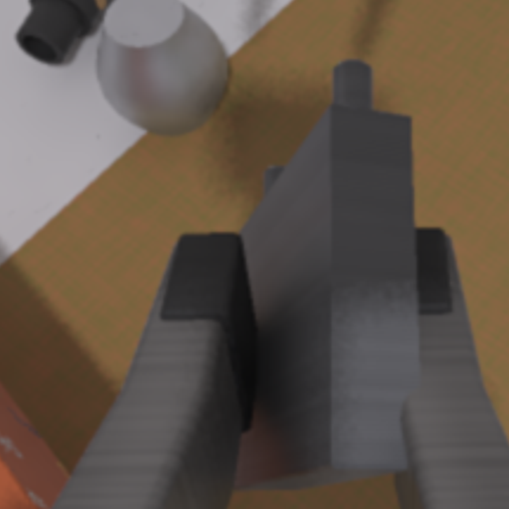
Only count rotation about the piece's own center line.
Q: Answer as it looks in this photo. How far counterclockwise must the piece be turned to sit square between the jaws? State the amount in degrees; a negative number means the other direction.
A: +22

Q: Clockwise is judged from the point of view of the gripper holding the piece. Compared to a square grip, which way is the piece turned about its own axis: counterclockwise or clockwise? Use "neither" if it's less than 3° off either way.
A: Clockwise

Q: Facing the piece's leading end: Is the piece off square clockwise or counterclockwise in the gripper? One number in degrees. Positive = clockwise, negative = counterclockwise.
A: -22
